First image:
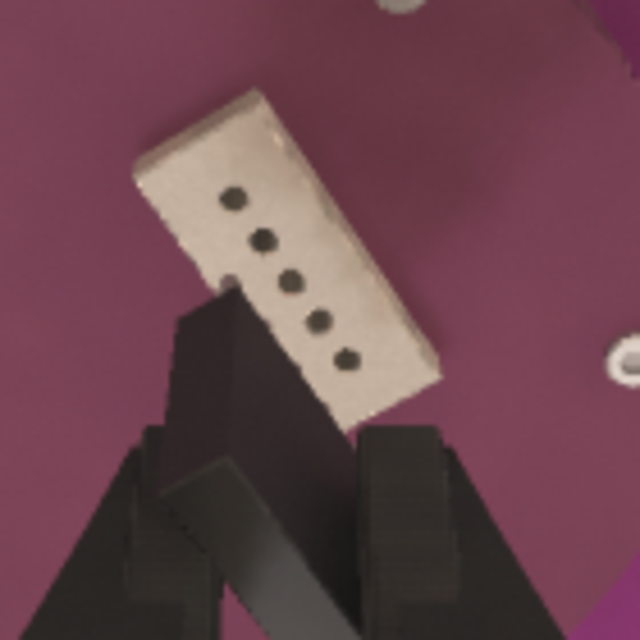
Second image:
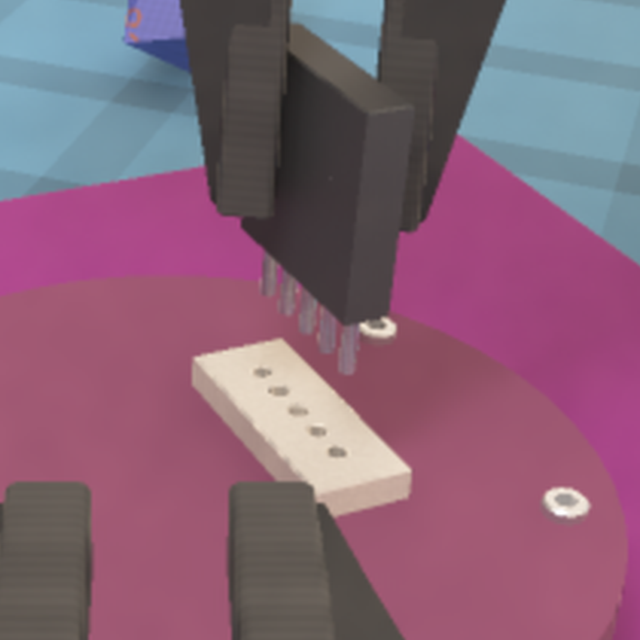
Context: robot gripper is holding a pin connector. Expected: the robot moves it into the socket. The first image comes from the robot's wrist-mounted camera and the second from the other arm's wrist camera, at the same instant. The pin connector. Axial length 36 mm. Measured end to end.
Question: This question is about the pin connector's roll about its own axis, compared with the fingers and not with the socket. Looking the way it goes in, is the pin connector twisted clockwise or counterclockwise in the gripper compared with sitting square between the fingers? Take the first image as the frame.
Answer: It's twisted counterclockwise in the gripper.
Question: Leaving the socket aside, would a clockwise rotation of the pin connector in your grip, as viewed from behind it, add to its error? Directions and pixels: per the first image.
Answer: No
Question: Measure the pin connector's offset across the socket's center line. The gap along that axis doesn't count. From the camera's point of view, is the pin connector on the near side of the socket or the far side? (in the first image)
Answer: The far side.
